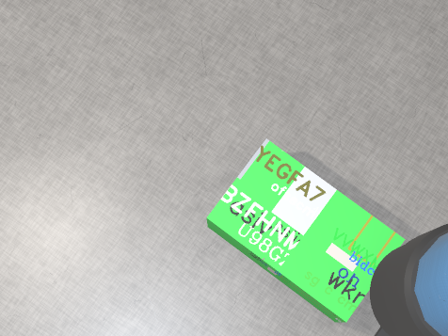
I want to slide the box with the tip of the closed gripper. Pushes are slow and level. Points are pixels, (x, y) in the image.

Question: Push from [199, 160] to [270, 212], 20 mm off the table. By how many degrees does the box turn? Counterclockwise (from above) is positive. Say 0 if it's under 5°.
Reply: 0
